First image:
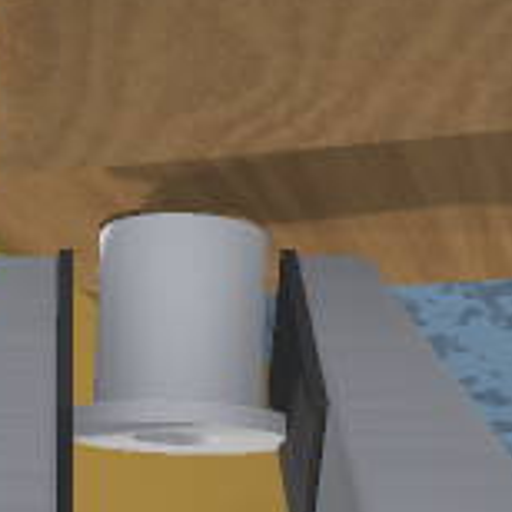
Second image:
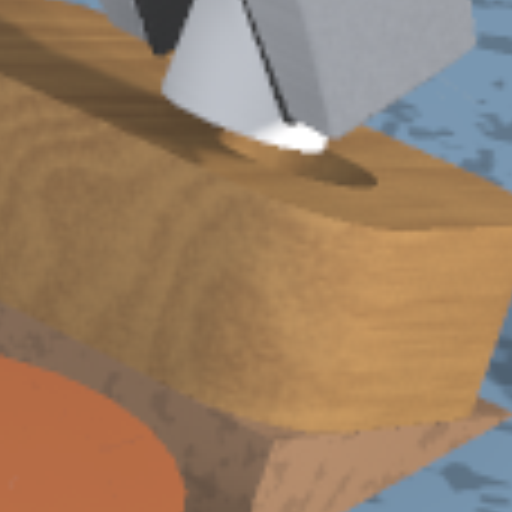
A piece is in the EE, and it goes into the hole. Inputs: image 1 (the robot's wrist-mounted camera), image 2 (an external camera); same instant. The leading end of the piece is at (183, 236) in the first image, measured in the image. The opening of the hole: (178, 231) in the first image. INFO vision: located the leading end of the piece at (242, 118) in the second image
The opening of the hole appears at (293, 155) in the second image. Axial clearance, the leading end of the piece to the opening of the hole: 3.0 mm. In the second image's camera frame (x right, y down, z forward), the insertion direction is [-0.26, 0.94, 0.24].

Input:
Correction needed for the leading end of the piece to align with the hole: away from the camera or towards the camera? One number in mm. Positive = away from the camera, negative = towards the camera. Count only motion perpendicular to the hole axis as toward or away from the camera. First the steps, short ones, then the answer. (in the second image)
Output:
The second image: leading end at (242, 118), hole at (293, 155)
The first image: leading end at (183, 236), hole at (178, 231)
Let g be the gap along the axis, d the offset away from the second image's camera, and s the offset to the right in the second image
s ≈ -5.8 mm
In the second image it looks 1.9 mm out along the axis: 0.98 g + 0.2 d = 1.9
In the first image it looks 0.5 mm across the axis (right is positive): 0.71 d - 0.7 s = 0.5
Solving: g = 3.0 mm, d = -5.0 mm
=> 5.0
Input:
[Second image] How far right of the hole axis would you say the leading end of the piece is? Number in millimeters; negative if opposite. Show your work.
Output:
Leading end at (242, 118), hole at (293, 155)
Gap along the axis ≈ 3.0 mm
Pushed straight in, it lands at (232, 146)
Its miss has a component of 60.6 px left
Scale that way ≈ 10.44 px/mm
Offset = 60.6 / 10.44 = 5.8 mm
=> -5.8
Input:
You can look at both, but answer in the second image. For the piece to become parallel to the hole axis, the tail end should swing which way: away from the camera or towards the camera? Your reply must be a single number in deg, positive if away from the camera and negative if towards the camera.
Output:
-1
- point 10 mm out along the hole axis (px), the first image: (177, 324)
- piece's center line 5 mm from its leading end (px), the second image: (260, 70)
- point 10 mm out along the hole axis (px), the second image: (325, 60)
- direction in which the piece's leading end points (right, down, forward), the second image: [-0.30, 0.93, 0.23]
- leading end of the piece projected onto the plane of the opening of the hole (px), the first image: (184, 208)
